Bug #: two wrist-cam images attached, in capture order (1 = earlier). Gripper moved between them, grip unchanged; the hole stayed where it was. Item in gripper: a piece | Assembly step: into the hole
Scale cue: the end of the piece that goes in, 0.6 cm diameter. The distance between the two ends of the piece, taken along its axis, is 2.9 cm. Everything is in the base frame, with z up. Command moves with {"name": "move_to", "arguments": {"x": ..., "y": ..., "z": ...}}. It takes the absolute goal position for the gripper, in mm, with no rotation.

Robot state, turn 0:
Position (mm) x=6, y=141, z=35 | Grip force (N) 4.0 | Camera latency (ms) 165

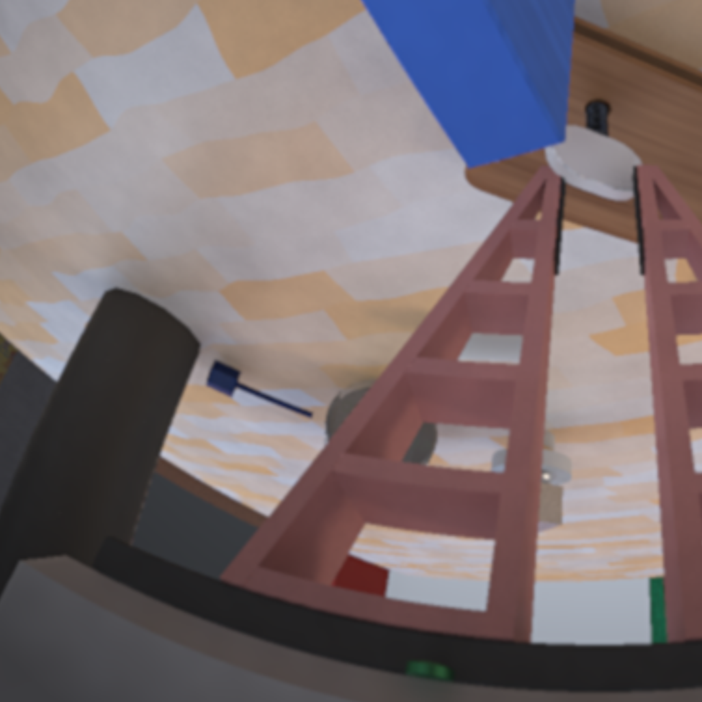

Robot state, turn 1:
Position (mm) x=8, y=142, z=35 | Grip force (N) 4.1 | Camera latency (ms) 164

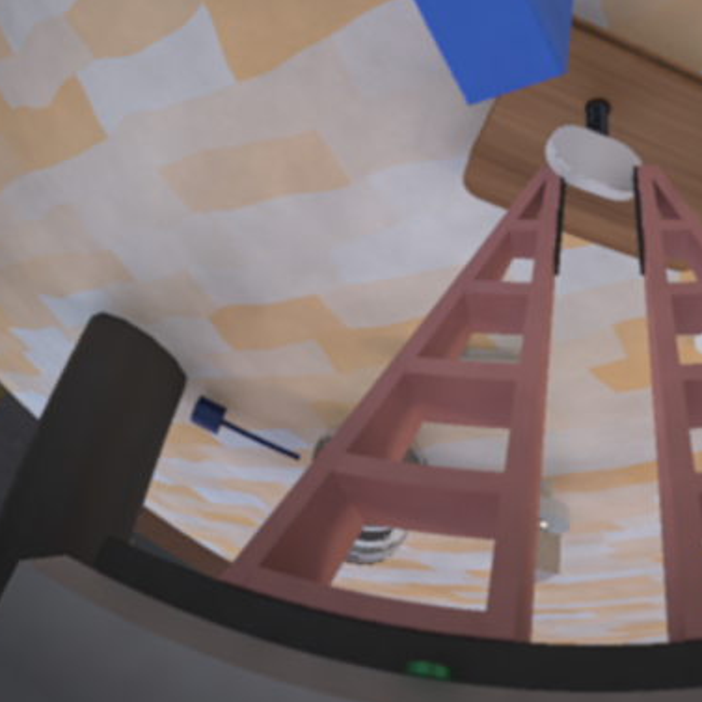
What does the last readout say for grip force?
4.1 N

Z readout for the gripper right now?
35 mm
